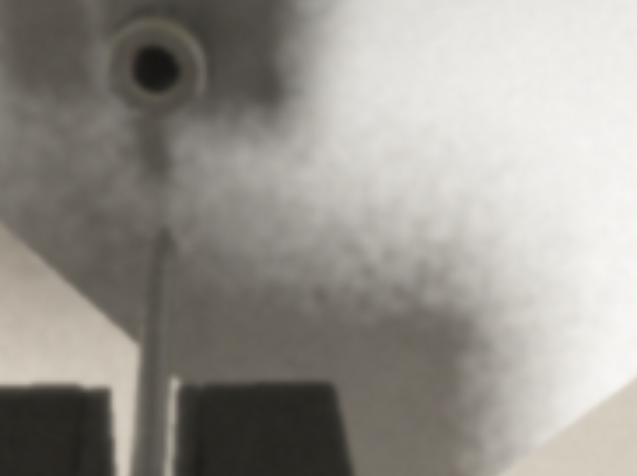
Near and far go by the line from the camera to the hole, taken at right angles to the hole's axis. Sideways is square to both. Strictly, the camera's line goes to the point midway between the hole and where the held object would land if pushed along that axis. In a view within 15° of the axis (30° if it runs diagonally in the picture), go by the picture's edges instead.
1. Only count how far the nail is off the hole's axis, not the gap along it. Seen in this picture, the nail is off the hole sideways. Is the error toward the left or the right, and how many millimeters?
Toward the right, 4.4 mm
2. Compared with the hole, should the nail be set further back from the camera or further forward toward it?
Further forward
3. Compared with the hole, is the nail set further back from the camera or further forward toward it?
Further back
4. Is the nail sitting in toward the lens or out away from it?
out
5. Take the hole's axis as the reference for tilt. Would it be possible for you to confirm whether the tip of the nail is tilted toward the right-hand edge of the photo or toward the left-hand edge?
It is tilted toward the left-hand edge.
